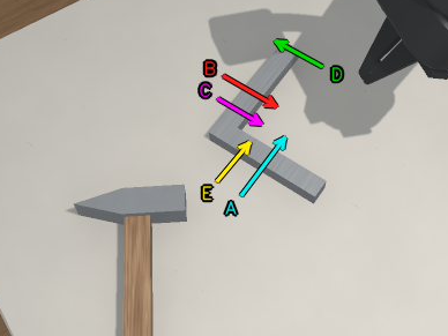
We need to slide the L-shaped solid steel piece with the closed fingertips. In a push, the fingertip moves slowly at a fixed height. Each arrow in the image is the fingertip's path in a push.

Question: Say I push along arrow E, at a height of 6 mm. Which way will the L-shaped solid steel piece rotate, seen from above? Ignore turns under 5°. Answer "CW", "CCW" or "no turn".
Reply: no turn
